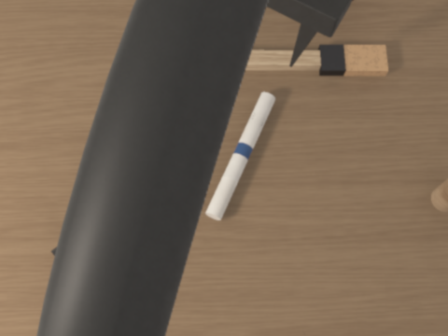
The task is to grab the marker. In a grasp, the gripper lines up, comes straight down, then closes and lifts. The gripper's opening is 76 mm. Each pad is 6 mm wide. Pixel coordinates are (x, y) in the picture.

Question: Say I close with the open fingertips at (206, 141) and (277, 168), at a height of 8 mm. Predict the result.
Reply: It's held firmly, and lifts cleanly.
